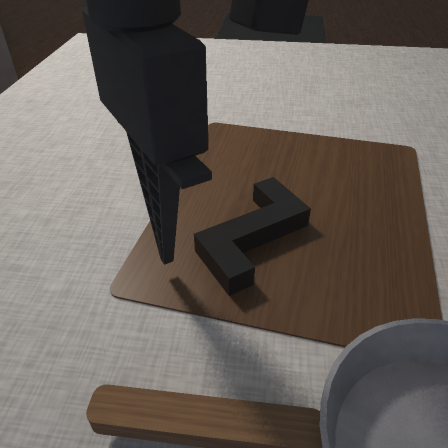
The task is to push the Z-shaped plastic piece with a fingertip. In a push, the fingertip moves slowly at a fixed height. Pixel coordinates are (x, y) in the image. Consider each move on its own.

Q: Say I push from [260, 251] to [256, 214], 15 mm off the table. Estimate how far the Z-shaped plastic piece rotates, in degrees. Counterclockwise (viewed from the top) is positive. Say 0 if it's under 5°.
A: 0

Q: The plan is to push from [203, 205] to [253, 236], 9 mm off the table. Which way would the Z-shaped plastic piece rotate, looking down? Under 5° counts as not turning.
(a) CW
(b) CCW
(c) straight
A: b

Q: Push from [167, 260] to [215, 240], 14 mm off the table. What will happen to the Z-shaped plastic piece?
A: It slides along with almost no turn.

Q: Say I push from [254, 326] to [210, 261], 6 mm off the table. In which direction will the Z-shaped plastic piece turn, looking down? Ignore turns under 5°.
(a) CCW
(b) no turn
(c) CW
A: c

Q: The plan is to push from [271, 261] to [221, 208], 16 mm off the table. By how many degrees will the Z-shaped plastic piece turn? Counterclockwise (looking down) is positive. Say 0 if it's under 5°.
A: -36

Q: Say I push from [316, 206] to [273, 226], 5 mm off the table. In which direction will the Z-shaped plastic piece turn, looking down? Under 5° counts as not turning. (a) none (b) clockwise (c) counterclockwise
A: a

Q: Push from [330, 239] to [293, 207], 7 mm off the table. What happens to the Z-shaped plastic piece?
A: It slides, and turns counterclockwise by about 20° (seen from above).

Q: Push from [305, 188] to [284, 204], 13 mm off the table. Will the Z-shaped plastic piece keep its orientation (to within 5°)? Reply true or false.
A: true

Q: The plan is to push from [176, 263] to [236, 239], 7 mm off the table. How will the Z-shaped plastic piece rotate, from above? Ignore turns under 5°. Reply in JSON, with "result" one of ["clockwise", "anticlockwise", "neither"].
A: {"result": "neither"}

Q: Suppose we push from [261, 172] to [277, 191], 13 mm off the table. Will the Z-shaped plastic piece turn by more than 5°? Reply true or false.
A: true
